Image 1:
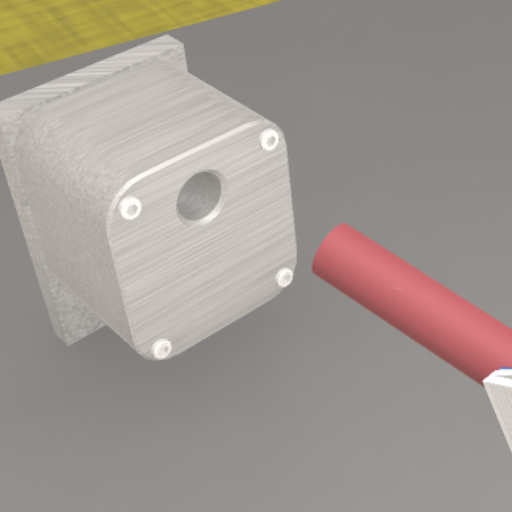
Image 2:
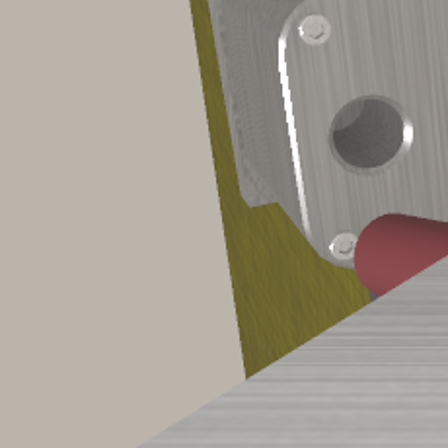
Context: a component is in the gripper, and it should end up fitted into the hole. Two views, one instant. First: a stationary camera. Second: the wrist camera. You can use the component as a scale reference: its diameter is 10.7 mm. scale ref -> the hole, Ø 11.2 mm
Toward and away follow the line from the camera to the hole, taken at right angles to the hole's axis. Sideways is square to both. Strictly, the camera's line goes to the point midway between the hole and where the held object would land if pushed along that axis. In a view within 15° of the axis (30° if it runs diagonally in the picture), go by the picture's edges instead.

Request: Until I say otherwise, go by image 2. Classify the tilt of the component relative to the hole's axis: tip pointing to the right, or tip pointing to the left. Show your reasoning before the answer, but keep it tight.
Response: Tip at [392, 255]
10 mm back along its center line: [434, 265]
If it were straight, that would be at [419, 285]
The difference has a component of 18.6 px to the right
At about 8.26 px/mm, that's 18.6 / 8.26 = 2.3 mm
Its back end leans asin(2.3 / 10) = 13° that way, so its tip points to the left
Answer: Left

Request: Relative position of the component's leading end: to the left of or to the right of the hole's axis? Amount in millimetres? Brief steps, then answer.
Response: Tip at [392, 255], hole at [371, 135]
Gap along the axis ≈ 42.9 mm
Pushed straight in, it lands at [301, 153]
Its miss has a component of 71.6 px to the left
Scale that way ≈ 6.63 px/mm
Offset = 71.6 / 6.63 = 10.8 mm
Answer: 10.8 mm left

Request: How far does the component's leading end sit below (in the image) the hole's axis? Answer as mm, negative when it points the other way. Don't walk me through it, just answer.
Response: 0.7

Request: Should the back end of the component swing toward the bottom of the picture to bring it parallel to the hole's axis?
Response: Yes
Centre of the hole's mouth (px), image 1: [202, 198]
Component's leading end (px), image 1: [330, 249]
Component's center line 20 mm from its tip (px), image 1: [421, 308]
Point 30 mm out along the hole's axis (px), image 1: [292, 262]
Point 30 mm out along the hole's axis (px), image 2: [438, 199]
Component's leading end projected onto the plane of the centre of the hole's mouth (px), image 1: [192, 156]

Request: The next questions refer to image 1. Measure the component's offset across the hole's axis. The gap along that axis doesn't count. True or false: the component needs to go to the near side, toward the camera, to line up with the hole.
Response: False

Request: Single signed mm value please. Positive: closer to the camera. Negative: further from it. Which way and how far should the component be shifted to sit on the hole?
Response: -9.0
